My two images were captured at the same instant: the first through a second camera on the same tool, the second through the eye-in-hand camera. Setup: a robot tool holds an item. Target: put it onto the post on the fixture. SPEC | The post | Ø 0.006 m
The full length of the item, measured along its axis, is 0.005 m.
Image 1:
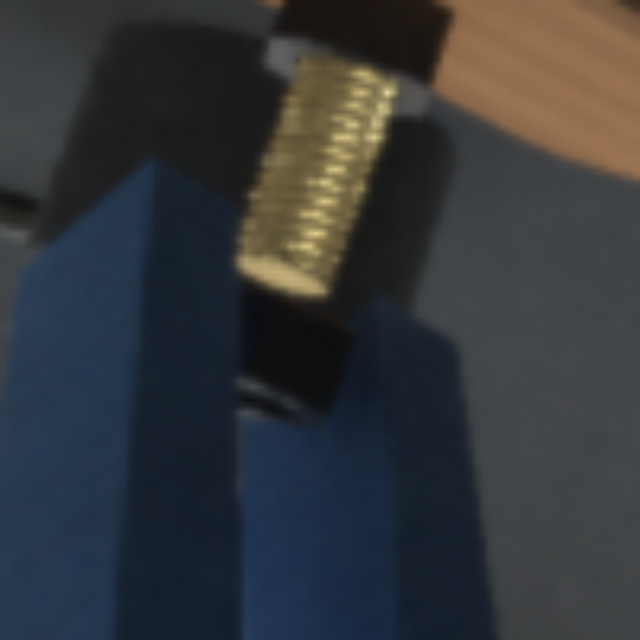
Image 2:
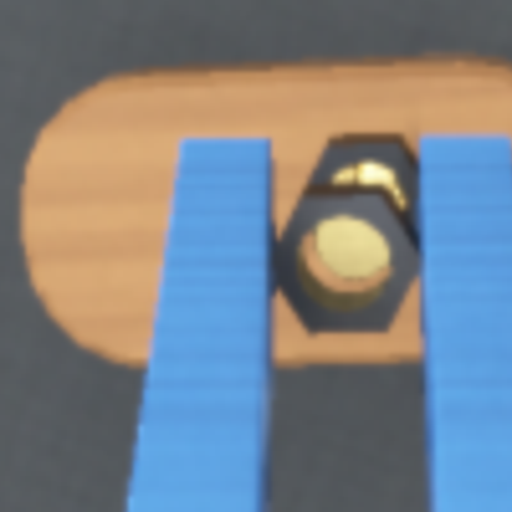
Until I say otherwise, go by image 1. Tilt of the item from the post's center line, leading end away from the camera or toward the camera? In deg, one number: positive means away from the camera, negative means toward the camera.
0
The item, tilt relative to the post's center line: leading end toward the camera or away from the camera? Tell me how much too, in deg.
0°
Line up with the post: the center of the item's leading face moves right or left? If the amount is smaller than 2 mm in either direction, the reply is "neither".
neither
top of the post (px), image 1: (280, 276)
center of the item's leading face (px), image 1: (272, 312)
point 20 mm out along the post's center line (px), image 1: (166, 621)
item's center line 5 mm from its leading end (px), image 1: (244, 396)
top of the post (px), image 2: (354, 240)
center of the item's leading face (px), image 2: (349, 247)
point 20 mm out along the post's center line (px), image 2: (331, 313)
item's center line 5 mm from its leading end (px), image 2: (343, 264)
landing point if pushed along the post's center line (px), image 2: (351, 241)
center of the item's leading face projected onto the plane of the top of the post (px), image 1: (283, 277)
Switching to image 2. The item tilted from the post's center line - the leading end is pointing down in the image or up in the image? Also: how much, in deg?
0°
